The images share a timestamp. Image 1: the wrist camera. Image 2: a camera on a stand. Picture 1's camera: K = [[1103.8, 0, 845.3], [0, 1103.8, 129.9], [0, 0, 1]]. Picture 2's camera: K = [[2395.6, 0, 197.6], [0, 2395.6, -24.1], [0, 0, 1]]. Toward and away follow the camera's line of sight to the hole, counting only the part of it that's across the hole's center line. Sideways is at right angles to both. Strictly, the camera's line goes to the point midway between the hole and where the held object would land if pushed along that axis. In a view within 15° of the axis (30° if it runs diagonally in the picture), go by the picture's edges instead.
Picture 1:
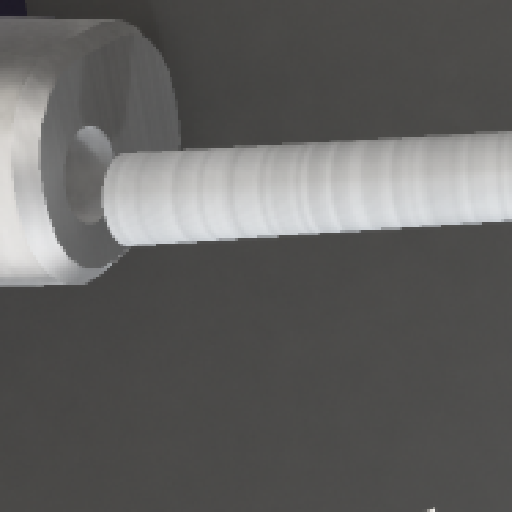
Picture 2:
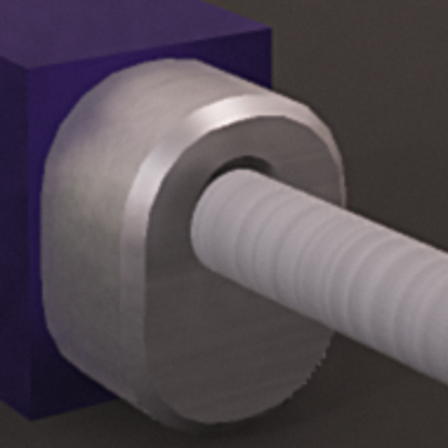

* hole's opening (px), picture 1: (91, 174)
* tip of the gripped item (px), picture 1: (127, 199)
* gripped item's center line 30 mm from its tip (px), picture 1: (409, 182)
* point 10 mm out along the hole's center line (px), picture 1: (188, 173)
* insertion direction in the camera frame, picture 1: [-0.99, 0.01, -0.15]
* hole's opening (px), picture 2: (239, 208)
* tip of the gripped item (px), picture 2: (234, 221)
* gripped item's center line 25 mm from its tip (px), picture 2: (405, 299)
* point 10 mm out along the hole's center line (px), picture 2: (299, 237)
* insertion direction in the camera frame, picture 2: [-0.55, -0.20, 0.81]
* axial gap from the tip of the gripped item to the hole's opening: 0.3 cm
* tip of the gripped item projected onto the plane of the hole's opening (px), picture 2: (215, 211)
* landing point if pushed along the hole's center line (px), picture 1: (95, 200)
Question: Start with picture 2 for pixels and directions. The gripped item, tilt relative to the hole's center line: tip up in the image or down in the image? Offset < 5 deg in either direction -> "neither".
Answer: neither
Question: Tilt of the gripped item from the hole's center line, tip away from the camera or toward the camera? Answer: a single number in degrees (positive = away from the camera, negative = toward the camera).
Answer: -3
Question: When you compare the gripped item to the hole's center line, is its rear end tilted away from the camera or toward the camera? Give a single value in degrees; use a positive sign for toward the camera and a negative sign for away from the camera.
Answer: -3
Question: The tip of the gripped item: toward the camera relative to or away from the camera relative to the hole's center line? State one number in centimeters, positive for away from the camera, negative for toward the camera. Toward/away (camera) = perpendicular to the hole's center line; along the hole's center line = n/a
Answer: -0.3
